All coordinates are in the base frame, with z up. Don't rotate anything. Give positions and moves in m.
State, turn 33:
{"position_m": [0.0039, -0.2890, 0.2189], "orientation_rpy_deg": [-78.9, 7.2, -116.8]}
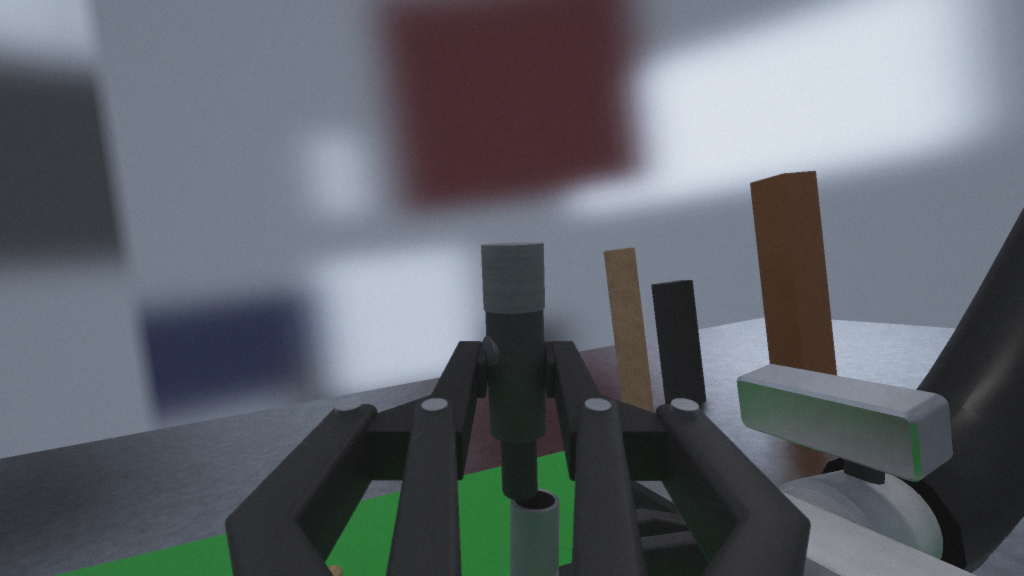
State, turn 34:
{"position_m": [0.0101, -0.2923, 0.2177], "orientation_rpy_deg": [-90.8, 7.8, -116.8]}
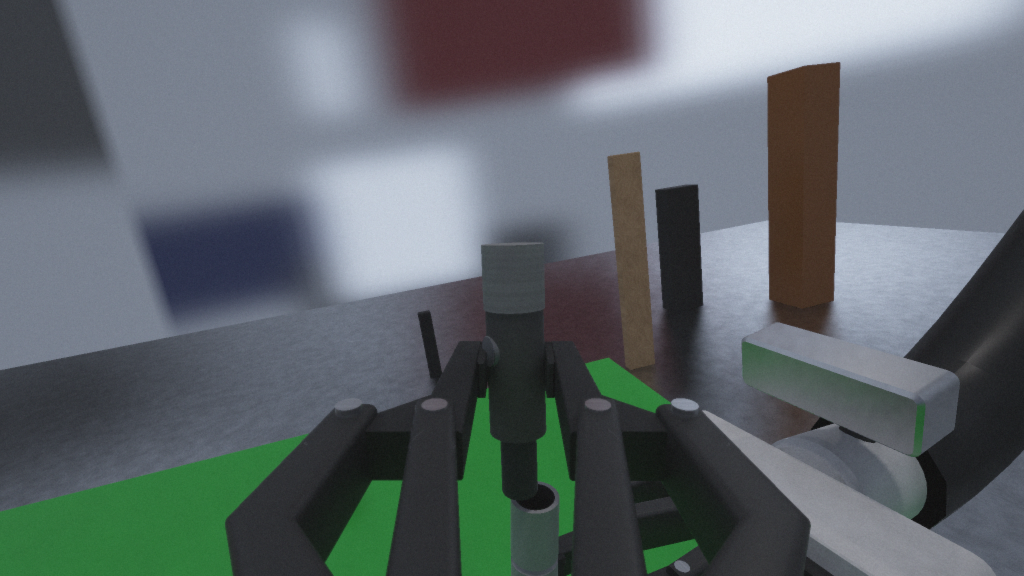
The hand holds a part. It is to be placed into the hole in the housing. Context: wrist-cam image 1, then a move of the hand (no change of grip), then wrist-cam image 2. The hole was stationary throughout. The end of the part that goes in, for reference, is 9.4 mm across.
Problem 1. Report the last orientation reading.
[-90.8, 7.8, -116.8]
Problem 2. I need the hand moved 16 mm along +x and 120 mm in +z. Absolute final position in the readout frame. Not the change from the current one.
[0.0261, -0.2923, 0.3377]
